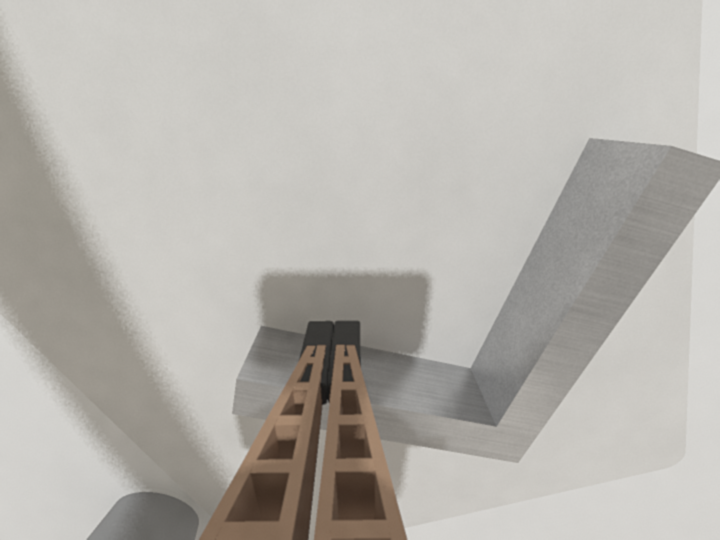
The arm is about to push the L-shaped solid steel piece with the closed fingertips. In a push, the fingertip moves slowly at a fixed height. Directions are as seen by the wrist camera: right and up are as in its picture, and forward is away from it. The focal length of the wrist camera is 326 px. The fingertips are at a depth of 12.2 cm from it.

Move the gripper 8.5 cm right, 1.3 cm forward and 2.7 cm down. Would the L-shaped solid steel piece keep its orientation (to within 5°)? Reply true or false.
true

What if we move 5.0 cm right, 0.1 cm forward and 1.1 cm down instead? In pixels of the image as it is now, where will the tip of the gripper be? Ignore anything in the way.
[466, 357]

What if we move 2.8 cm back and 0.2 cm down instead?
[327, 354]
